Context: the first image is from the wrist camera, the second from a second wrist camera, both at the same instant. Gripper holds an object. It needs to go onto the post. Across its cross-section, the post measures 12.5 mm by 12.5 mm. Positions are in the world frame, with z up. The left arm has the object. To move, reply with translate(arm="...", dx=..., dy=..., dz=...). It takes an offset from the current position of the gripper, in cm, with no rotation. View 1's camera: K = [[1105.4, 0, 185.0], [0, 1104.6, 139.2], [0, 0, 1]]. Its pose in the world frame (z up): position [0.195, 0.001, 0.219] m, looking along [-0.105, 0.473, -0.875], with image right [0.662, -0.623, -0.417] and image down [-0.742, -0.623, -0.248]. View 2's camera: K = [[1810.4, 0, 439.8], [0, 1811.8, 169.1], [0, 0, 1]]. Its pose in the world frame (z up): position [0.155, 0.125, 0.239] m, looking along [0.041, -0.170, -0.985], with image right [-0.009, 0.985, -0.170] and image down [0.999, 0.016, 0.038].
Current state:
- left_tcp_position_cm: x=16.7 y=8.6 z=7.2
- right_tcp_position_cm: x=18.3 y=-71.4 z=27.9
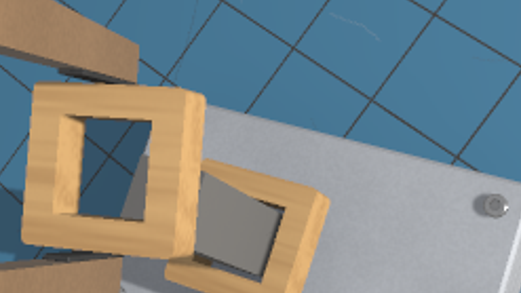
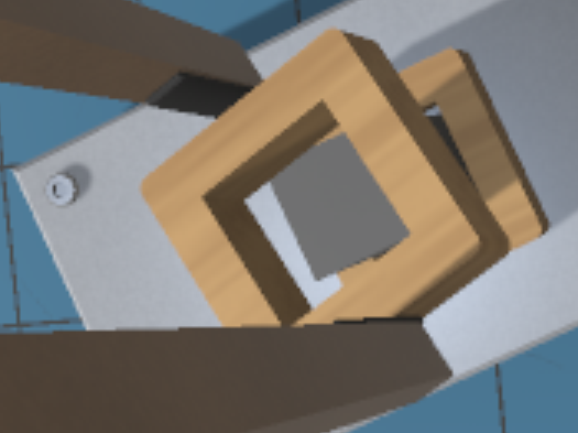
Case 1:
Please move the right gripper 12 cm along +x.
translate(arm="right", dx=12.0, dy=0.0, dz=0.0)
